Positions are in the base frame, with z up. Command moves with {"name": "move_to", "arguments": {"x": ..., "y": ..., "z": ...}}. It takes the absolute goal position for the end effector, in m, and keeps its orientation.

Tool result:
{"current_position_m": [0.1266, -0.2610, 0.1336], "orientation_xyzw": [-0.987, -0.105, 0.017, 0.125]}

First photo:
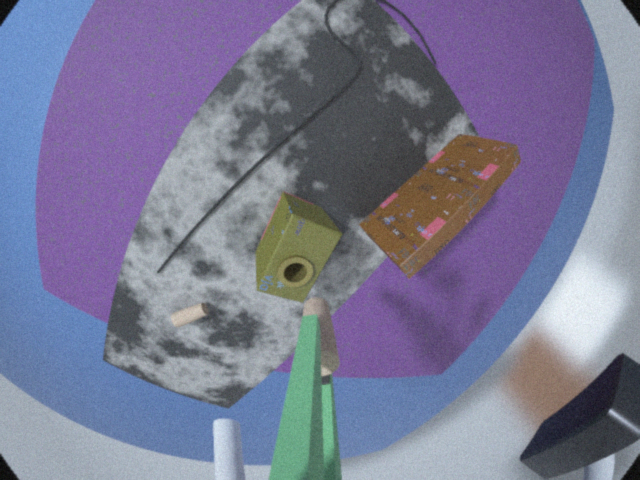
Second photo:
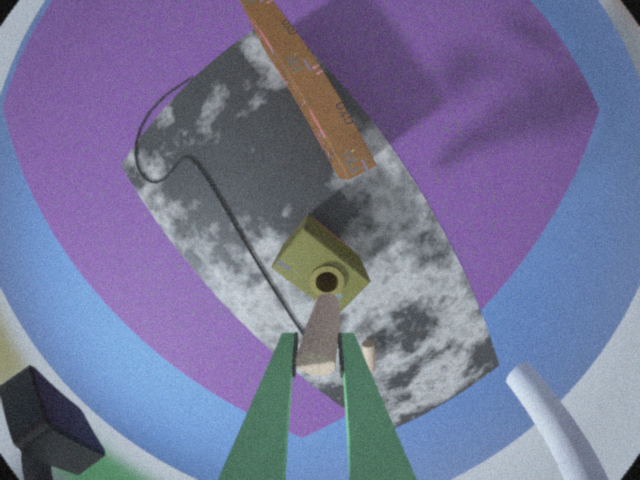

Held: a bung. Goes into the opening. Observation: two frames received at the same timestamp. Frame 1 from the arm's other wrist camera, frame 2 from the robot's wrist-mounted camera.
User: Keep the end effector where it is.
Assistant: {"name": "move_to", "arguments": {"x": 0.1266, "y": -0.2610, "z": 0.1336}}
